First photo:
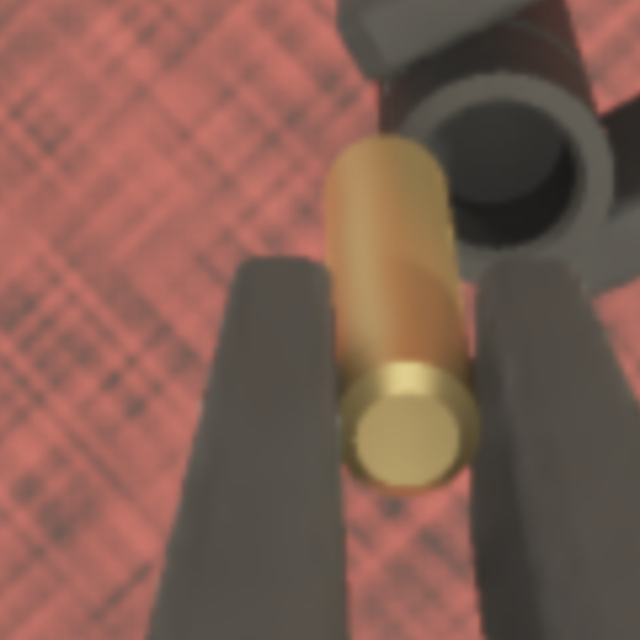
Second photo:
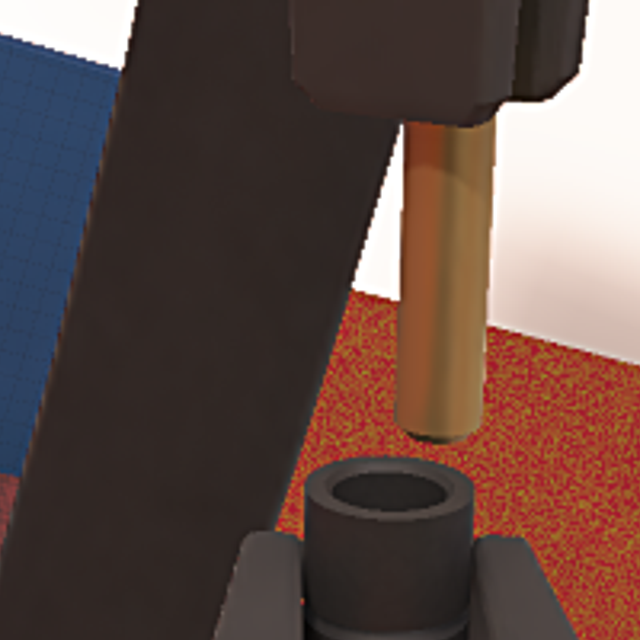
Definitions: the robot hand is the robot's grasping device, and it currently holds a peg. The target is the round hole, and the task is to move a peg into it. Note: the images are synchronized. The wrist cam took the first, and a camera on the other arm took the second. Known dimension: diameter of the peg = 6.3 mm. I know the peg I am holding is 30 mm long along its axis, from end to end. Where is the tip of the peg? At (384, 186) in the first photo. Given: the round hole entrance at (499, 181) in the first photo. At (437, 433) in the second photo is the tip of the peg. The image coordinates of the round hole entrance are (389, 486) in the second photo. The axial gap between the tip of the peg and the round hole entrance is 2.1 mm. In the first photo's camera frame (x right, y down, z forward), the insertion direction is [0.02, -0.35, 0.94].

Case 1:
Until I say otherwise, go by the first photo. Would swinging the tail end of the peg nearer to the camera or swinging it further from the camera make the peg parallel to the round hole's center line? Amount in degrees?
0°
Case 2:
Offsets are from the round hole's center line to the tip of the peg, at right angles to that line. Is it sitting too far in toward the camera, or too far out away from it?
Too far in toward the camera
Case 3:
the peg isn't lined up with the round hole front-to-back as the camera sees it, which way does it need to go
back, away from the camera
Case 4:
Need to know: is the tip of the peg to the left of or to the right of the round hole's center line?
left
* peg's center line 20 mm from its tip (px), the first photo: (398, 342)
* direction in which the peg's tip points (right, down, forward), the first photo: [0.02, -0.35, 0.94]
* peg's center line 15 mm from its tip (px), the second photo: (445, 229)
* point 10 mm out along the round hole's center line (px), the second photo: (394, 349)
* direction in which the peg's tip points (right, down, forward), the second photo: [-0.01, 0.93, 0.36]
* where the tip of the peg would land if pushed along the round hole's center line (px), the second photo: (436, 461)
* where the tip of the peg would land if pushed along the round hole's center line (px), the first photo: (383, 172)
